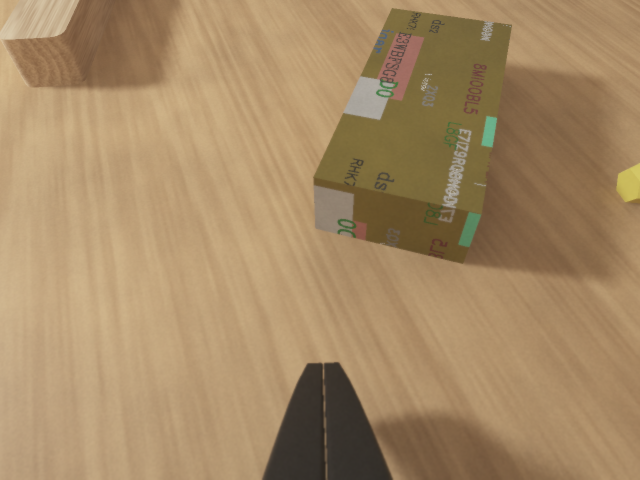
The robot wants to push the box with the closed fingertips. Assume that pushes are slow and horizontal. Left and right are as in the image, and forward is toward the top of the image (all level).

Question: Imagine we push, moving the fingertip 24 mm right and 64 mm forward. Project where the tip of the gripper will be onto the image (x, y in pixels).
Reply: (394, 194)

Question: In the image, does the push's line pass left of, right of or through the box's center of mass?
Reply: Through it

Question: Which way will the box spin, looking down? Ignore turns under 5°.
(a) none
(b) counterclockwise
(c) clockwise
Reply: a

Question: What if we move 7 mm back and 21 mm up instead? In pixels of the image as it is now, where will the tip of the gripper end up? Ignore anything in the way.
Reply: (322, 373)

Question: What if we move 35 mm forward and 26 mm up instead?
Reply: (321, 209)
